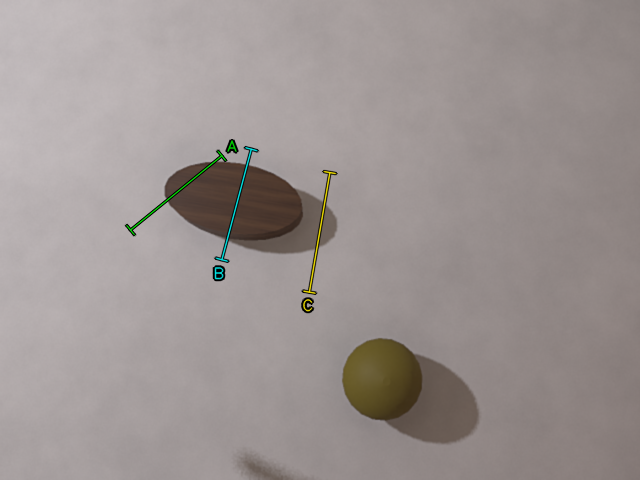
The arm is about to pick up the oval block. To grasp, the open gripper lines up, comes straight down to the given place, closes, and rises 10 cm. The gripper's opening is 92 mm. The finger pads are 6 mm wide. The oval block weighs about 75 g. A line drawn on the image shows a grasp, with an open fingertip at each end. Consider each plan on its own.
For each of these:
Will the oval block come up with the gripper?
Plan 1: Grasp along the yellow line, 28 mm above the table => No
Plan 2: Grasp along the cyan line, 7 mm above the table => Yes
